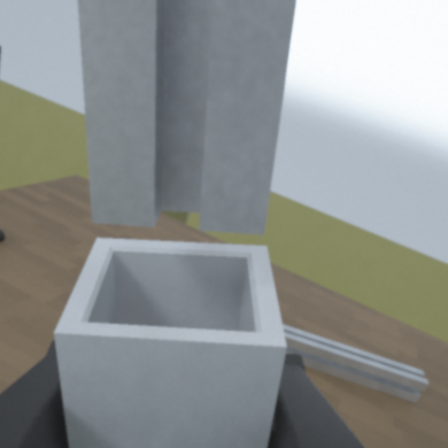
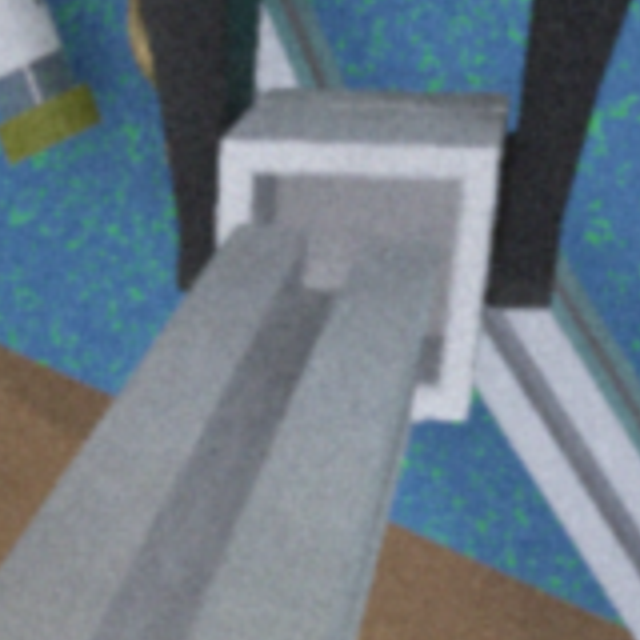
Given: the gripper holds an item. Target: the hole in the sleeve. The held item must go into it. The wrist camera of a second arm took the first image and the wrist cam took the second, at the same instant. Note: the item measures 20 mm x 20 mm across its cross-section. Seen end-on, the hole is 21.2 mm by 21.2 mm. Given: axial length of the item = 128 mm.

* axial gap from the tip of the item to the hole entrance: 11.3 mm
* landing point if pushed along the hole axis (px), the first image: (182, 276)
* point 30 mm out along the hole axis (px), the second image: (308, 367)
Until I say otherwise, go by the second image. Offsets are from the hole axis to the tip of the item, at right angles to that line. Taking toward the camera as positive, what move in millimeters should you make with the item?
2.3 mm
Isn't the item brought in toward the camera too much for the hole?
No
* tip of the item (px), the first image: (185, 200)
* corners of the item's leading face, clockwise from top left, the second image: (236, 222), (440, 243), (408, 440), (216, 416)
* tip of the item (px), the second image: (323, 333)
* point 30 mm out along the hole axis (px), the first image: (184, 34)
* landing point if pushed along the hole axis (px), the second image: (337, 303)
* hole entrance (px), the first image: (175, 283)
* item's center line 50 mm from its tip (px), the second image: (241, 522)
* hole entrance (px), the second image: (346, 283)
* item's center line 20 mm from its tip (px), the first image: (193, 19)
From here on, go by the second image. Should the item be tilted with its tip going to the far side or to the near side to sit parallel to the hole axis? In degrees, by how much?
far side, 1 degree
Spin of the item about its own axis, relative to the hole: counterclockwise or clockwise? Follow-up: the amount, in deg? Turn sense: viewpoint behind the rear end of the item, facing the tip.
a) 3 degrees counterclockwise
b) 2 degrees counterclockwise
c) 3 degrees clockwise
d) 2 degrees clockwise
c
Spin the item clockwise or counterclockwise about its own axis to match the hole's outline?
counterclockwise
